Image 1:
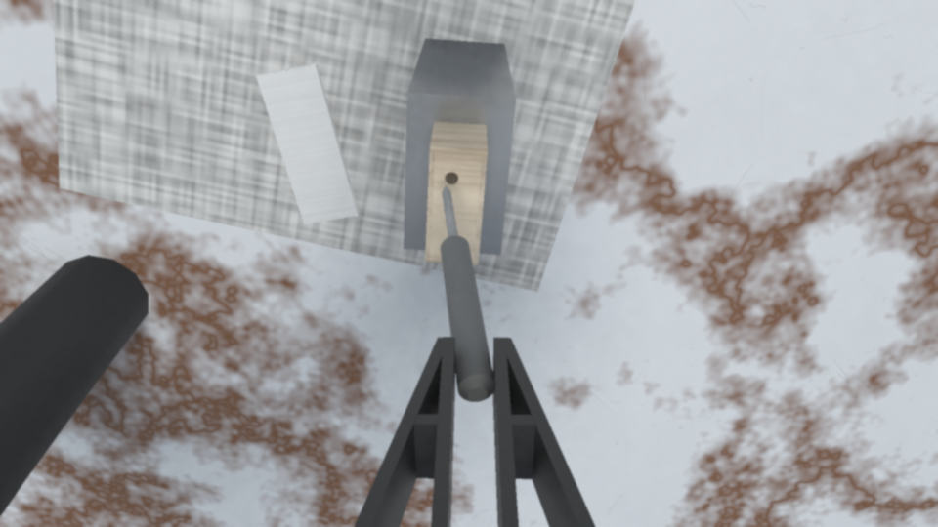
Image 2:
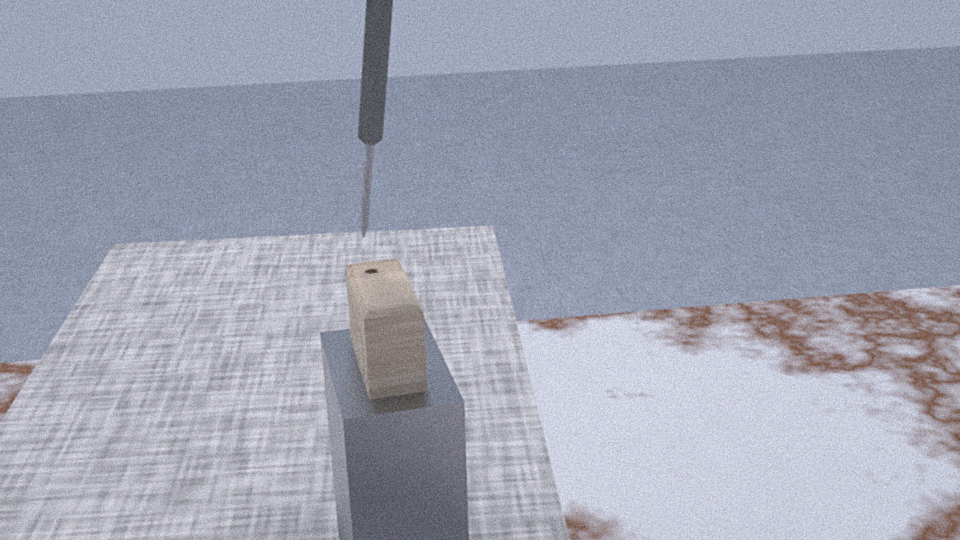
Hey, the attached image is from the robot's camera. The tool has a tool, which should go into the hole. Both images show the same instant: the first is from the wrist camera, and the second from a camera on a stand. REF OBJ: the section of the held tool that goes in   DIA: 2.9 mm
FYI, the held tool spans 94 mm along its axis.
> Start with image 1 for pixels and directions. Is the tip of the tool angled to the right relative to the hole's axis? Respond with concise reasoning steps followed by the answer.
Tip at [445, 186]
50 mm back along its center line: [459, 275]
If it were straight, that would be at [438, 257]
The difference has a component of 22.0 px to the right
At about 3.82 px/mm, that's 22.0 / 3.82 = 5.8 mm
Its tail end leans asin(5.8 / 50) = 7° that way, so its tip points to the left
Answer: No
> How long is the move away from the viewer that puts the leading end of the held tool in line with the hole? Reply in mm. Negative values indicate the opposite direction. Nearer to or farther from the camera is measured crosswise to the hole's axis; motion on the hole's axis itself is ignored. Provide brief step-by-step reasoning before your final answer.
Image 1: tip at [445, 186], hole at [451, 178]
Image 2: tip at [363, 237], hole at [371, 270]
Let g be the gap along the axis, d the offset away from image 1's camera, and s the offset to the right in image 1
s ≈ -1.8 mm
In image 1 it looks 2.6 mm out along the axis: 0.36 g + 0.93 d + 0.01 s = 2.6
In image 2 it looks 11.5 mm out along the axis: 0.92 g - 0.39 d + 0.04 s = 11.5
Solving: g = 11.8 mm, d = -1.8 mm
Answer: 1.8
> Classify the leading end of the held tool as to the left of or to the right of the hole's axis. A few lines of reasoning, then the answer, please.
Tip at [445, 186], hole at [451, 178]
Gap along the axis ≈ 11.9 mm
Pushed straight in, it lands at [446, 173]
Its miss has a component of 5.4 px to the left
Scale that way ≈ 2.96 px/mm
Offset = 5.4 / 2.96 = 1.8 mm
Answer: Left
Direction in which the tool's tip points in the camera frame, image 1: [-0.10, -0.56, 0.82]
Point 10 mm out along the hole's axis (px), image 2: [369, 244]
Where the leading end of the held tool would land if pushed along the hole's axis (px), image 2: [365, 269]
